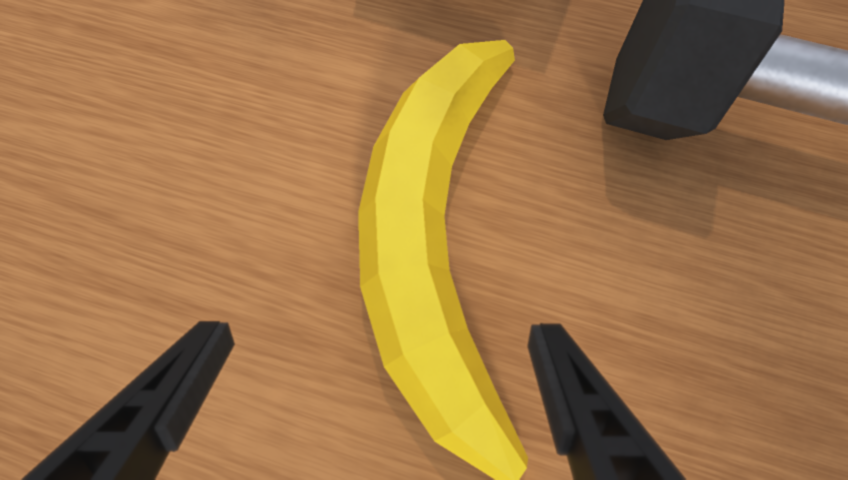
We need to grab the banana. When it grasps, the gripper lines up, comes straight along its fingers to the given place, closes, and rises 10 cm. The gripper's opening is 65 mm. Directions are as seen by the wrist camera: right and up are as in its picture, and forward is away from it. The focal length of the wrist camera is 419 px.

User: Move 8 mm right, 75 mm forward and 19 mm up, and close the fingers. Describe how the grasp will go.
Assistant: It's held firmly, and lifts cleanly.

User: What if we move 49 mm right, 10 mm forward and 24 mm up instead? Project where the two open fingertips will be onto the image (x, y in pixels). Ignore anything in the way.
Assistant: [452, 225] and [719, 226]

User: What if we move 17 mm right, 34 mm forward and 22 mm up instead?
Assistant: [341, 233] and [558, 235]

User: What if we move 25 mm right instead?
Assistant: [344, 332] and [641, 334]

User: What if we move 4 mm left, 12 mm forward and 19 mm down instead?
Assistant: [240, 399] and [502, 402]

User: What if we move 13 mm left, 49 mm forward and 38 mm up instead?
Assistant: [259, 186] and [452, 187]
